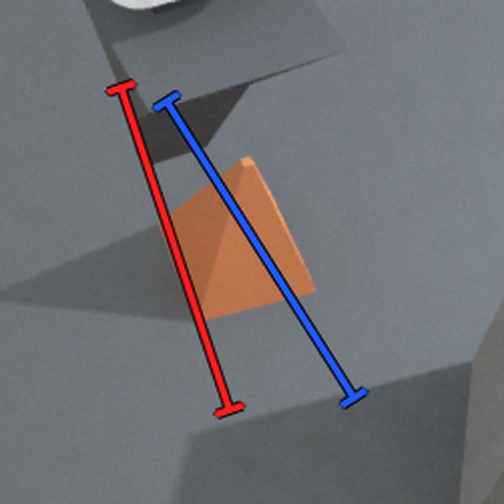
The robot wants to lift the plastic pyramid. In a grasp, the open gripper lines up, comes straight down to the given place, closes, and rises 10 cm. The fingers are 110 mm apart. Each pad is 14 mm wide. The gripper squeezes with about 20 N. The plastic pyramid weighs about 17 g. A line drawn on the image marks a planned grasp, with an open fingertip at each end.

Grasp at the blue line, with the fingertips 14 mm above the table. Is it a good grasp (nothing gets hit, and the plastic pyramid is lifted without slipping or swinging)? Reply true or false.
true
